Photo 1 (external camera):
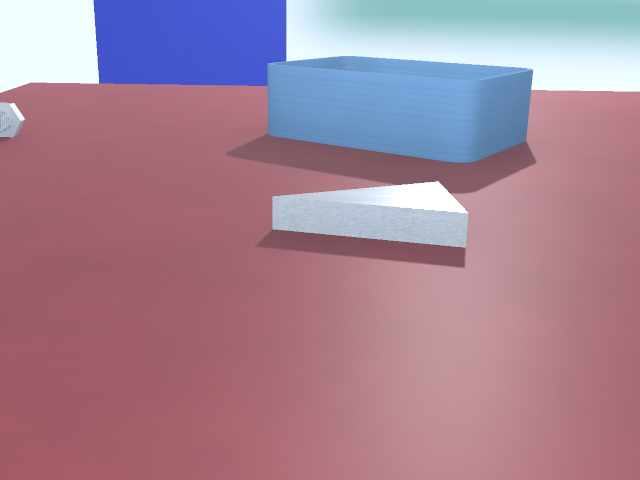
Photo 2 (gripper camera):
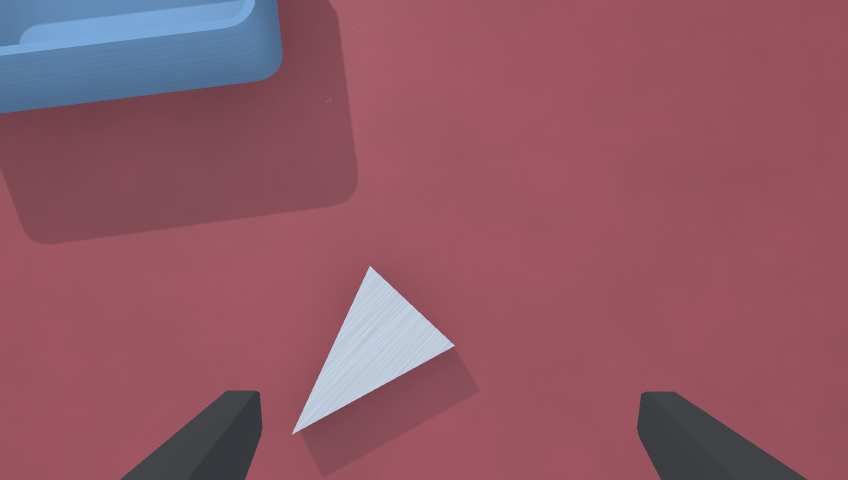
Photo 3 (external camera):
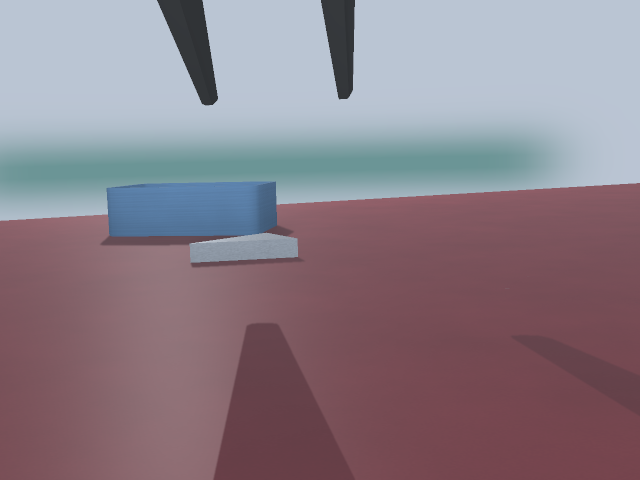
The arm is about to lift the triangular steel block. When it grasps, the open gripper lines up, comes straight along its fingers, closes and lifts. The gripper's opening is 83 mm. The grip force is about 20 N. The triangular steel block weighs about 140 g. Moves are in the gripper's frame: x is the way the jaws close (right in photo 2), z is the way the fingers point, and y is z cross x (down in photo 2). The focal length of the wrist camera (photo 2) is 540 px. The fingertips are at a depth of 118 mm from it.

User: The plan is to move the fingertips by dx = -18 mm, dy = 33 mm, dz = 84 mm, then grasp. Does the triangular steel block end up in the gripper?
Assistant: No.

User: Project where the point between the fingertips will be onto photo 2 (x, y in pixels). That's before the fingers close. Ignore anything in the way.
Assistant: (390, 363)

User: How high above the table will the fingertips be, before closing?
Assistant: 11 mm

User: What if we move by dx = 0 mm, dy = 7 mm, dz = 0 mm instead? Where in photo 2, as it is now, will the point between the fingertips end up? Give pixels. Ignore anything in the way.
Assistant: (450, 439)

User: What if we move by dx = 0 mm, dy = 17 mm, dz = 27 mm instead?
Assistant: (443, 411)

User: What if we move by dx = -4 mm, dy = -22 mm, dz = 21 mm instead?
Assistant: (430, 283)
